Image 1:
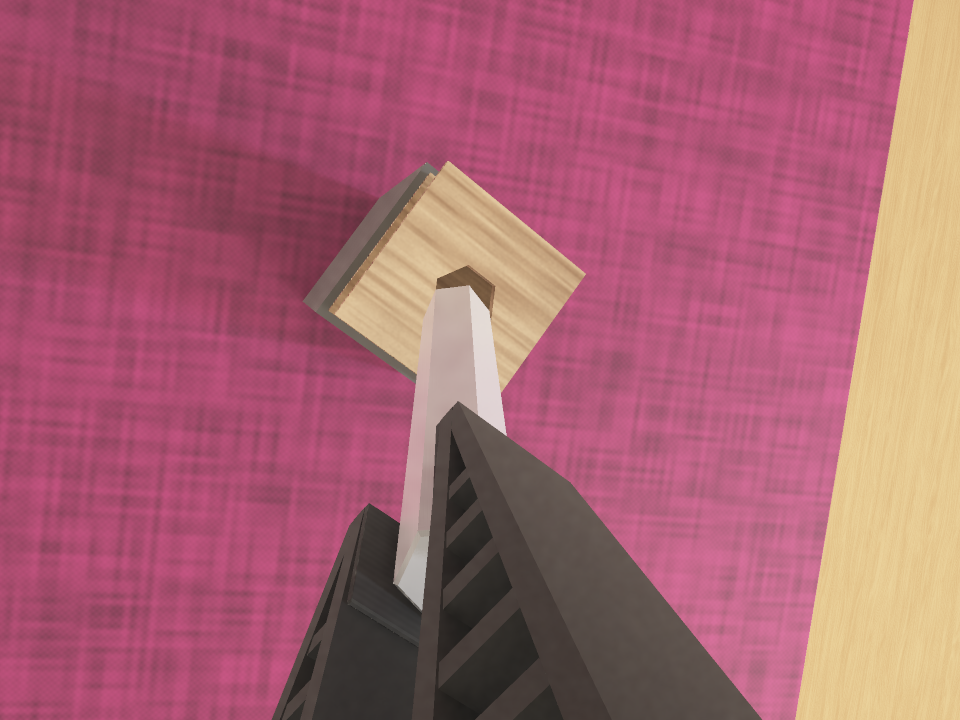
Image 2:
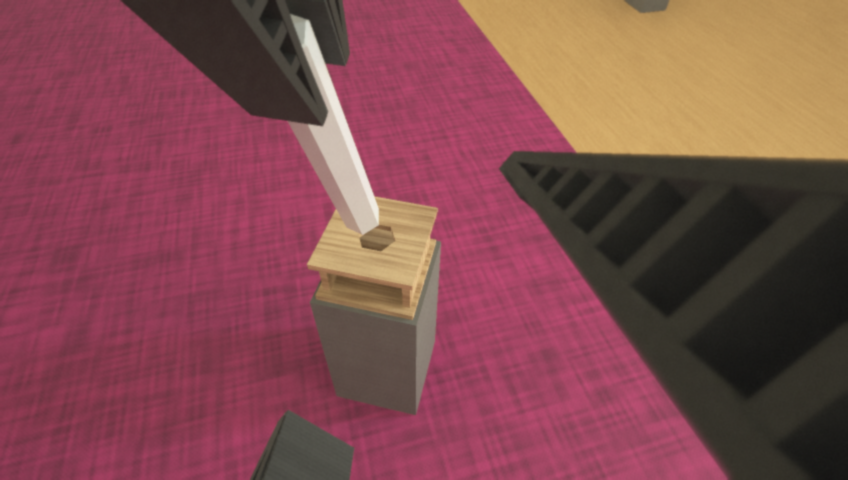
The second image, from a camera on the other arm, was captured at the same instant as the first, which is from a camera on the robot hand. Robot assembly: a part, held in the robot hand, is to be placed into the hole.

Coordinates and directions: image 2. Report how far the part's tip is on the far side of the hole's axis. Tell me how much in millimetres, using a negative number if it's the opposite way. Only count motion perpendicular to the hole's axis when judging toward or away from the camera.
-4
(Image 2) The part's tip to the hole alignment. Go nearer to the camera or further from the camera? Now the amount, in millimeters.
further, 4 mm
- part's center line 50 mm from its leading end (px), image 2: [326, 139]
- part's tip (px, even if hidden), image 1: [456, 314]
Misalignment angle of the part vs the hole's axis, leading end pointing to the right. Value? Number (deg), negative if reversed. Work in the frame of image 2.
8
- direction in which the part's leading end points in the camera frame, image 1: [-0.03, -0.36, 0.93]
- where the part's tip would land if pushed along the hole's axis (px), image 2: [365, 245]
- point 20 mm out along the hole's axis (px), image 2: [373, 200]
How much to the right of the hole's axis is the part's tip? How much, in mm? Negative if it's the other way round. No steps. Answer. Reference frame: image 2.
-4
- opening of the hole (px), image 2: [376, 237]
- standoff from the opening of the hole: 15 mm
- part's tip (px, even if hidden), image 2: [362, 218]
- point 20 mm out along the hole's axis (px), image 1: [488, 302]
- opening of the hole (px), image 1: [464, 299]
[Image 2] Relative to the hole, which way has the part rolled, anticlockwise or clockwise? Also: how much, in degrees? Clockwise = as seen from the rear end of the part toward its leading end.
clockwise, 14 degrees
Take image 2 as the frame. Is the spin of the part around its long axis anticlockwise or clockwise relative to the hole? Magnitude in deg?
clockwise, 14 degrees
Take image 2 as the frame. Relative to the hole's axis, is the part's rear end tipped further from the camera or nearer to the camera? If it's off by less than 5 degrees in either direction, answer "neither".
nearer
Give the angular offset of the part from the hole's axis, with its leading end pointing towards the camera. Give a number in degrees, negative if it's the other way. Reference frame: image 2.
-18
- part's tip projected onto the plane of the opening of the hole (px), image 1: [441, 311]
